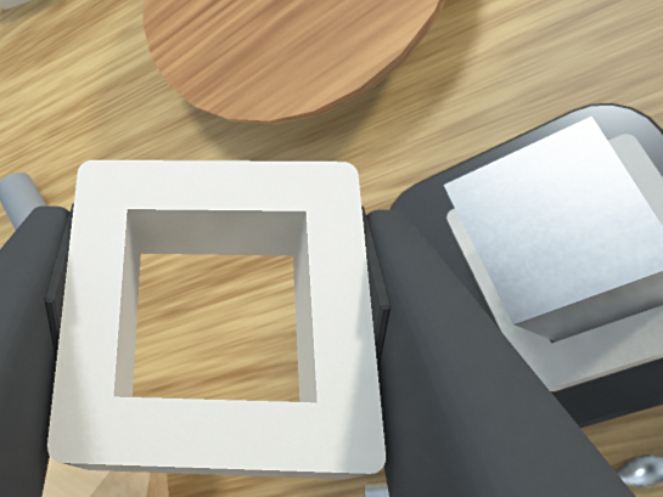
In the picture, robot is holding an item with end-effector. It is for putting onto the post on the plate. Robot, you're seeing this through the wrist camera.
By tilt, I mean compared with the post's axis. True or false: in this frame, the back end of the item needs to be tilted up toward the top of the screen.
False
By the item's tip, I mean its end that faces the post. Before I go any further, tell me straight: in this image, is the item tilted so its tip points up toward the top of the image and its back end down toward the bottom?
No
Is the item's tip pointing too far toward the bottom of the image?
Yes
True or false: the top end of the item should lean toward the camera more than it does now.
False
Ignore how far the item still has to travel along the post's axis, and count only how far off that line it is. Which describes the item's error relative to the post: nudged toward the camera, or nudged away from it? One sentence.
It's nudged away from the camera.
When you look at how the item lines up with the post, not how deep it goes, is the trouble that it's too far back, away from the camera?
Yes
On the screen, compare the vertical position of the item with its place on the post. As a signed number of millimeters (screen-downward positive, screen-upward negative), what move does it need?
-31.5 mm
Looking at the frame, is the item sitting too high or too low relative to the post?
Too low
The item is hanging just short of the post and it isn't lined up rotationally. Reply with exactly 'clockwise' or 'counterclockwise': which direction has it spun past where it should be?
clockwise
